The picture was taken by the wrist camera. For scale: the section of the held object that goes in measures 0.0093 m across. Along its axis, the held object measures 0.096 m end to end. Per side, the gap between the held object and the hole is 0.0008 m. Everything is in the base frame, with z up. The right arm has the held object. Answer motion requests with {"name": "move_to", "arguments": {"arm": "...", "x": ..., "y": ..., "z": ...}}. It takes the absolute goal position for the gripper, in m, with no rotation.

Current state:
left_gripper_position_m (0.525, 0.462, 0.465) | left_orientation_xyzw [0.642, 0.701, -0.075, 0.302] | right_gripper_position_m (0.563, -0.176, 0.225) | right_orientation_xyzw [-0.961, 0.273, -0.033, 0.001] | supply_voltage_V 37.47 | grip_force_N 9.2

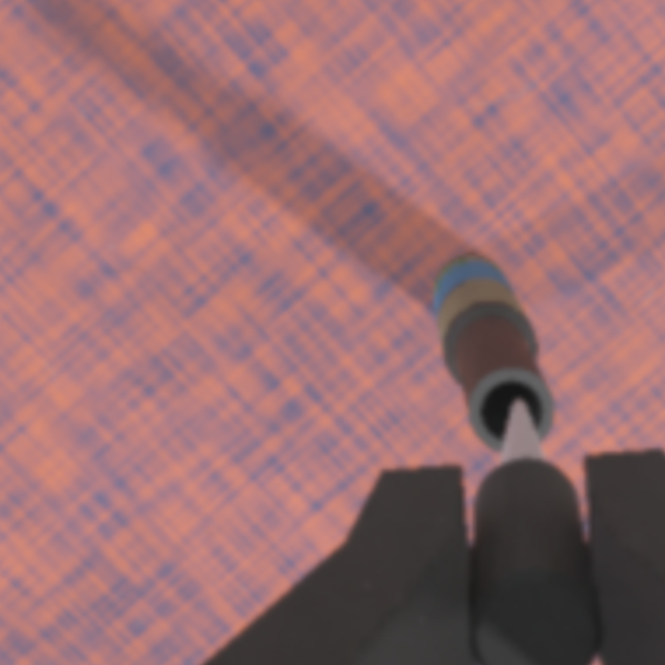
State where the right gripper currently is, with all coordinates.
(0.563, -0.176, 0.225)
